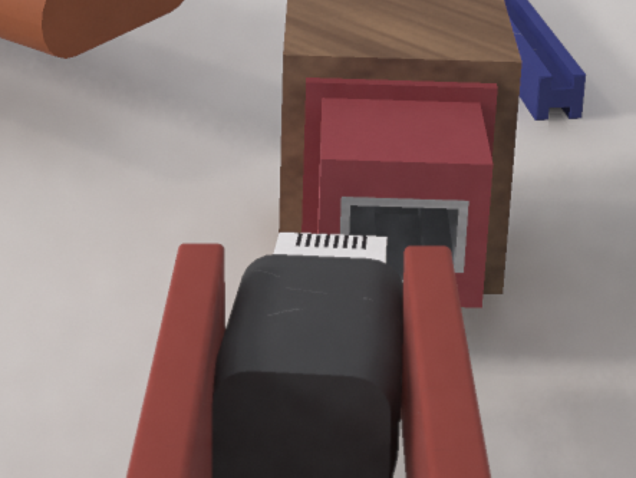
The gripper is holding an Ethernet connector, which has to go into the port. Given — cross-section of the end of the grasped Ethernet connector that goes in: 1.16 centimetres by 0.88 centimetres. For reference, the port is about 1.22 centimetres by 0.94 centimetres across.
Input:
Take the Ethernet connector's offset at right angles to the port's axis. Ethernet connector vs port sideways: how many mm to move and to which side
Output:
7.9 mm, right
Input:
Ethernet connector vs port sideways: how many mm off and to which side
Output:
7.9 mm, left
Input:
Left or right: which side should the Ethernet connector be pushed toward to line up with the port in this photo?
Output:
right
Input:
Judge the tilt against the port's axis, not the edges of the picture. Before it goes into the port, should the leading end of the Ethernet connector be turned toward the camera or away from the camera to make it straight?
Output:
toward
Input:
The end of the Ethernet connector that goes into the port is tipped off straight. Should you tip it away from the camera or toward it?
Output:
toward
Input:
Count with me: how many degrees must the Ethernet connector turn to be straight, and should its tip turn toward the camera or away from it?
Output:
9 degrees, toward the camera.
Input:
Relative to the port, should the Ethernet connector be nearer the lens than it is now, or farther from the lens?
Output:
Farther
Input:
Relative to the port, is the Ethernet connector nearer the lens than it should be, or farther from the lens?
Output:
Nearer
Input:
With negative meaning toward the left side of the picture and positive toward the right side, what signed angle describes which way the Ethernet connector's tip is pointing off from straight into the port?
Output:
+4°
